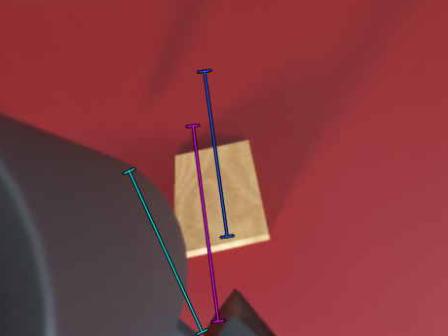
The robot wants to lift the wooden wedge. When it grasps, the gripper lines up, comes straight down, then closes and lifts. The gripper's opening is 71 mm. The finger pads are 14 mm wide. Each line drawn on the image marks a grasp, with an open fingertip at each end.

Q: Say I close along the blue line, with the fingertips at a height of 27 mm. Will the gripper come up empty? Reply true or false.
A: true
